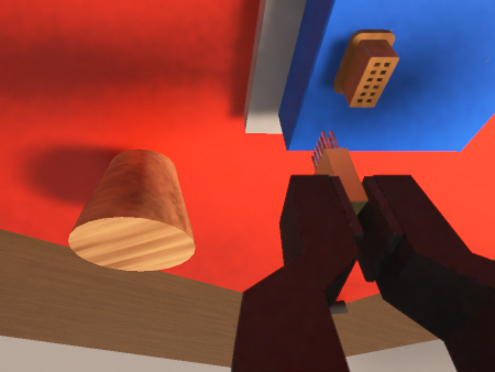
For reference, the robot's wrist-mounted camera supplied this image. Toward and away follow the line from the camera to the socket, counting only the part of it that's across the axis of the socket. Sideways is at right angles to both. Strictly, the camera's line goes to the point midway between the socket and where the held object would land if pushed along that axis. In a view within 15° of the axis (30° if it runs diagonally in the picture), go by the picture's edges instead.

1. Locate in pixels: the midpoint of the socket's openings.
(372, 83)

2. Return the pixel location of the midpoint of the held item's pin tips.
(321, 144)

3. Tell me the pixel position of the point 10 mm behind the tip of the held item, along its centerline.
(330, 172)

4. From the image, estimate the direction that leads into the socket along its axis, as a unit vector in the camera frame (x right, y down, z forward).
[0.00, -0.71, 0.71]

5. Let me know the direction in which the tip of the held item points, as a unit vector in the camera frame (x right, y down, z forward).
[-0.03, -0.74, 0.67]

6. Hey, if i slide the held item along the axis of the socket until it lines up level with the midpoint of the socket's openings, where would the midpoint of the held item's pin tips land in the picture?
(319, 137)

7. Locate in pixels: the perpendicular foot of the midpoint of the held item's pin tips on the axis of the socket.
(376, 90)

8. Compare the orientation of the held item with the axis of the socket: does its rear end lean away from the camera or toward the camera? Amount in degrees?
away, 4 degrees

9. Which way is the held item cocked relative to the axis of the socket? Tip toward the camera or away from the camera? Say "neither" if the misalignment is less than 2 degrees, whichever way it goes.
toward

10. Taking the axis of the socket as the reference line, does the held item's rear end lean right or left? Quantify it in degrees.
0 degrees

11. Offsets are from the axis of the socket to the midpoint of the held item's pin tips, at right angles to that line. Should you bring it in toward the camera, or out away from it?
In toward the camera

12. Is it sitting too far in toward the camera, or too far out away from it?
Too far out away from it

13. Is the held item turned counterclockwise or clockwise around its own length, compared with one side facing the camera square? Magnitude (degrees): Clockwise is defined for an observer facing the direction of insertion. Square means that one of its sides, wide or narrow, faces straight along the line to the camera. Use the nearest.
clockwise, 25 degrees

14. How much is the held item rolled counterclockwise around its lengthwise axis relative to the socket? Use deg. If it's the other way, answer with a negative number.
0
